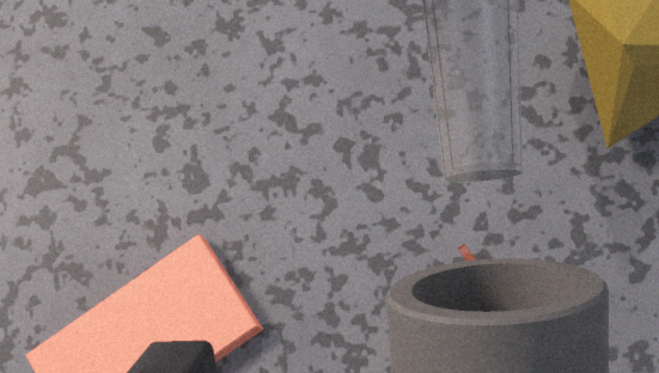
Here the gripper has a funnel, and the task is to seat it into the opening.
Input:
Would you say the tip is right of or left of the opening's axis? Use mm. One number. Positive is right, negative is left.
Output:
-0.6
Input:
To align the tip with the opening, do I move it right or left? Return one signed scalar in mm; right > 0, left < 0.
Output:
+0.6
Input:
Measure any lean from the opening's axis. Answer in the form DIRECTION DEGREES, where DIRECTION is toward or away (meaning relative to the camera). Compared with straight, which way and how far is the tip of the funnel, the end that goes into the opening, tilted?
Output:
toward 2
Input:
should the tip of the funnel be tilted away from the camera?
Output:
yes
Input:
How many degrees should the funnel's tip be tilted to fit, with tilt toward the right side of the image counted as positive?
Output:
-2°
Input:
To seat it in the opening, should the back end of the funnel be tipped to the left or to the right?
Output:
right
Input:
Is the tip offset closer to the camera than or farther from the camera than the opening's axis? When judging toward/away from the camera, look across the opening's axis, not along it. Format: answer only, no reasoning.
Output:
Farther
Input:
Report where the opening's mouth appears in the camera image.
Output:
[494, 285]
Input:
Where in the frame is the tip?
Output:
[483, 175]
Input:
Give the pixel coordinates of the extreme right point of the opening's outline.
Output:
[580, 281]
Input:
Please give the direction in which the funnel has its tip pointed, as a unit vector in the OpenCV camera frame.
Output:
[0.10, 0.97, 0.24]
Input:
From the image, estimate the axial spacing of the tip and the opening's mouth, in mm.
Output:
9.5
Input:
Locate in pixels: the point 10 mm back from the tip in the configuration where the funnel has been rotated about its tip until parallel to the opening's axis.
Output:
[478, 62]
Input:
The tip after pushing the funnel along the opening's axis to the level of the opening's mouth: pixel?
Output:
[487, 275]
